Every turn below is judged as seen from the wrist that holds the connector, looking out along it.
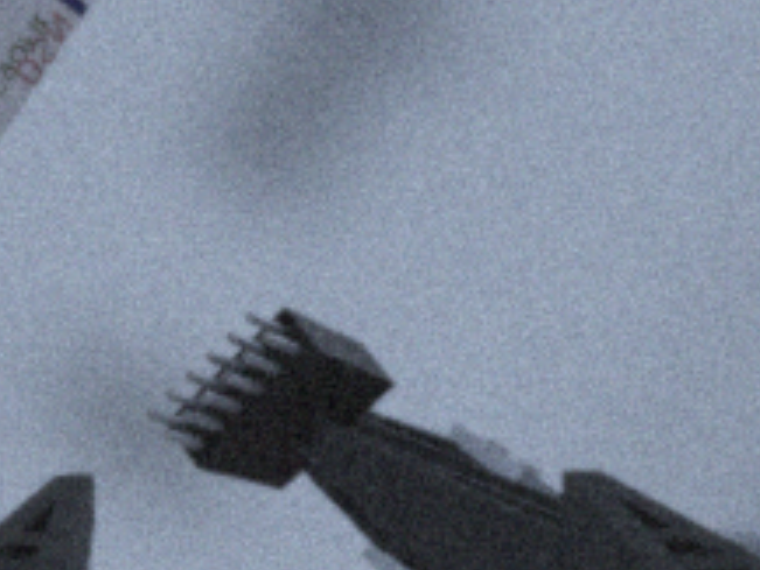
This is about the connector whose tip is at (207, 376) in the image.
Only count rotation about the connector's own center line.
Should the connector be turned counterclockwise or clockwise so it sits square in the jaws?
Clockwise
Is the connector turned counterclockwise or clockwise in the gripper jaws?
Counterclockwise
